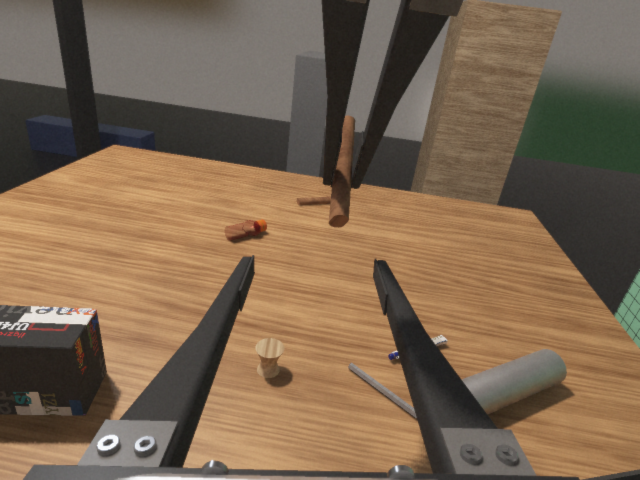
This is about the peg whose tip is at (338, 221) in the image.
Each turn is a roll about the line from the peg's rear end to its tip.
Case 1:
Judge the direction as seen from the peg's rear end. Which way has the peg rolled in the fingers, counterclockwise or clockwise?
counterclockwise
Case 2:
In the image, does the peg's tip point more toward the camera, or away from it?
toward
